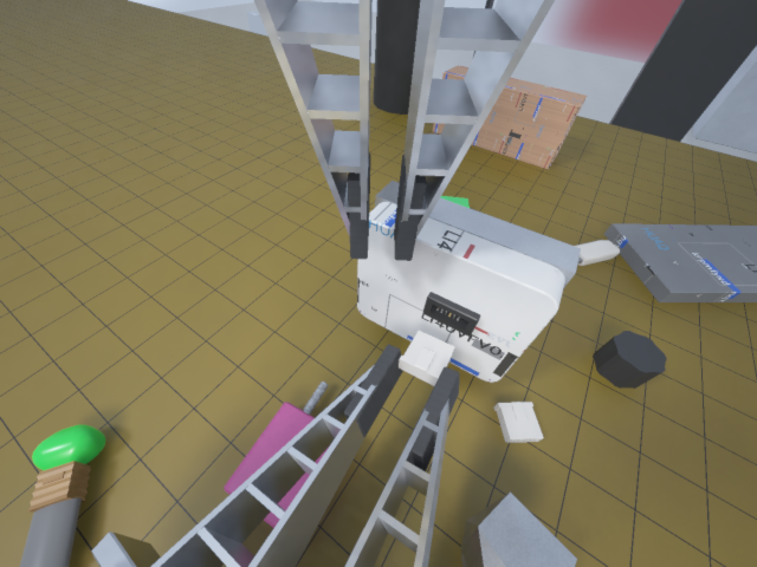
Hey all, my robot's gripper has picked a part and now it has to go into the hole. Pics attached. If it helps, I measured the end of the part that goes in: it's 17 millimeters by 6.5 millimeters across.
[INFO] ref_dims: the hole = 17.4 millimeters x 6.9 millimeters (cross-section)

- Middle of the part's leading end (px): [435, 342]
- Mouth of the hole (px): [448, 317]
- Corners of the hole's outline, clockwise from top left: [432, 304], [469, 321], [464, 330], [429, 313]
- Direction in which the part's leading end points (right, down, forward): [0.51, -0.61, 0.61]
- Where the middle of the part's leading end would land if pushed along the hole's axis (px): [445, 323]
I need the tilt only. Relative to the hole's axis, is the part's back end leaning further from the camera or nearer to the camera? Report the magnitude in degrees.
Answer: 2 degrees nearer
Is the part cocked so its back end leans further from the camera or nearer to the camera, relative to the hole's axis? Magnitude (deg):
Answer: 2 degrees nearer
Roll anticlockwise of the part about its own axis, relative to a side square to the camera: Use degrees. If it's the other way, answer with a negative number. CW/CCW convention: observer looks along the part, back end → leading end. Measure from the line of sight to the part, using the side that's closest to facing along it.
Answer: 7
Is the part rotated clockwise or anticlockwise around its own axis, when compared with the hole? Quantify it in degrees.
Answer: 4 degrees anticlockwise
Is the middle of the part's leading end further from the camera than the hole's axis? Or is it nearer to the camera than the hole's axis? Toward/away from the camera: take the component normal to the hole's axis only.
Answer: Further
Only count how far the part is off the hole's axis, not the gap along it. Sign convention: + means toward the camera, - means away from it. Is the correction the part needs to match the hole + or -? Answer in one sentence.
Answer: The correction is +.
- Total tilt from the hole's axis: 2 degrees
